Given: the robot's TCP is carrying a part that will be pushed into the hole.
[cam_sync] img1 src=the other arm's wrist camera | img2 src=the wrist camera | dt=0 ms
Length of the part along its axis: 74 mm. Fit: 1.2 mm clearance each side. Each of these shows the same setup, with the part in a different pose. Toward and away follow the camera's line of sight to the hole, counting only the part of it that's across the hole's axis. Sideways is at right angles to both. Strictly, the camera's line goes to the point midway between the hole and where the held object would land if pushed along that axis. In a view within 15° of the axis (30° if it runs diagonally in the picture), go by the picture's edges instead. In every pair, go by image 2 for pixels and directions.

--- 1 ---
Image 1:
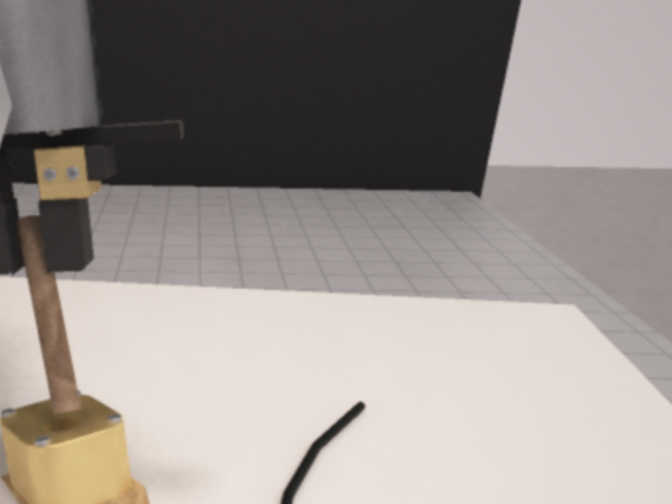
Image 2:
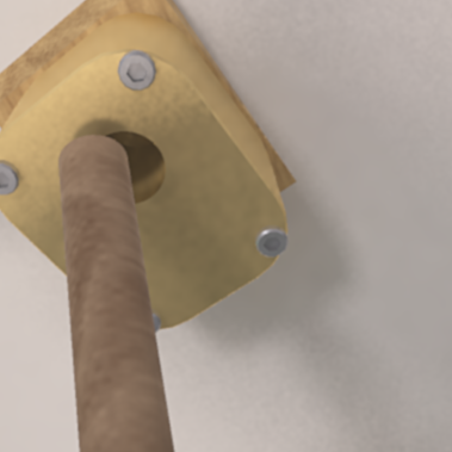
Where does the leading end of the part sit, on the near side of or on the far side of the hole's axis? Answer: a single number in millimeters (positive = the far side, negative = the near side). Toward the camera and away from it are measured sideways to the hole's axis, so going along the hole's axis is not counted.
-2.8
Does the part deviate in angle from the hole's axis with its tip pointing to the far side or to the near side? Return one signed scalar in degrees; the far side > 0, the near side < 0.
-18
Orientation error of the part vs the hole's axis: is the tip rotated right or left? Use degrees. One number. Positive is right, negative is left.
-13
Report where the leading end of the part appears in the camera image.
(93, 161)
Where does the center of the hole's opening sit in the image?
(126, 169)

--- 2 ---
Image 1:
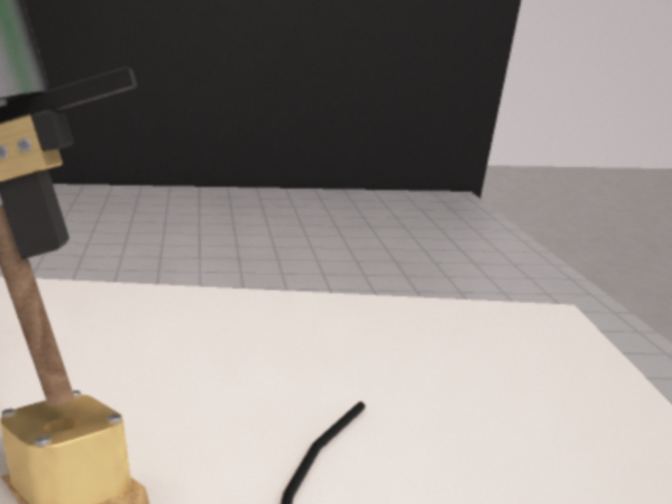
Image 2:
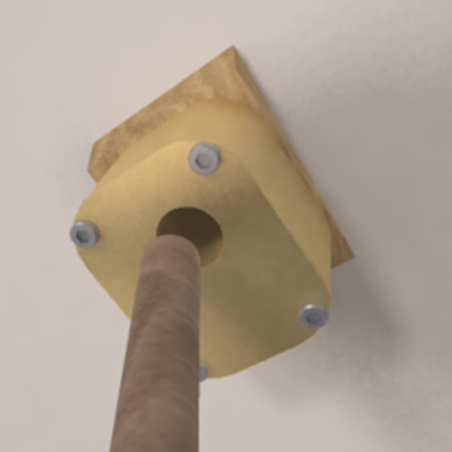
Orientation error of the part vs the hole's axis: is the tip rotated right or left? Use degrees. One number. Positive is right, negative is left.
-9
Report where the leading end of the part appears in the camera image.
(170, 261)
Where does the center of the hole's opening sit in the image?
(189, 238)

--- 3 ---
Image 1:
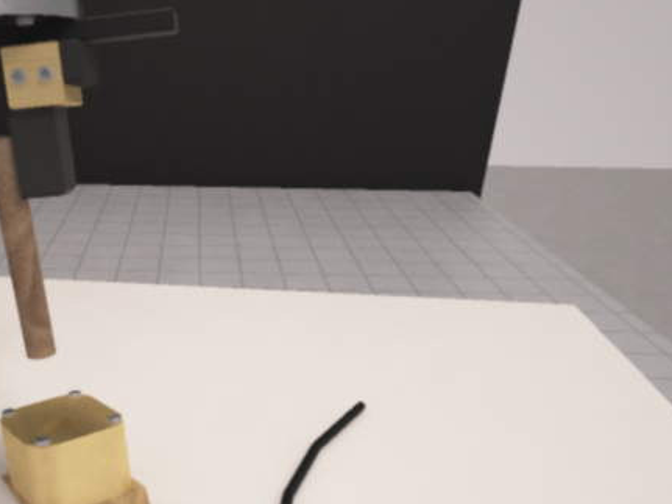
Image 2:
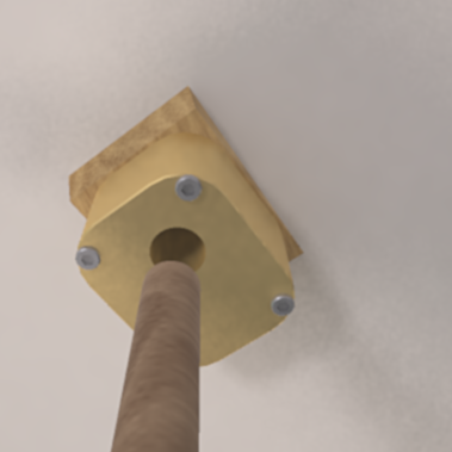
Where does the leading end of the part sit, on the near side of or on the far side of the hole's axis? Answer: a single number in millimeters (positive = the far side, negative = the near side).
-9.9
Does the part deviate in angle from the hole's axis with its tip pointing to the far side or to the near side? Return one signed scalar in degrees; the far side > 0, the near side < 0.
6
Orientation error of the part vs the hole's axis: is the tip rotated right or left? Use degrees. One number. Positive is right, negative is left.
1
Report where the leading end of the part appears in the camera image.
(171, 287)
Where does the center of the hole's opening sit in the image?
(177, 252)
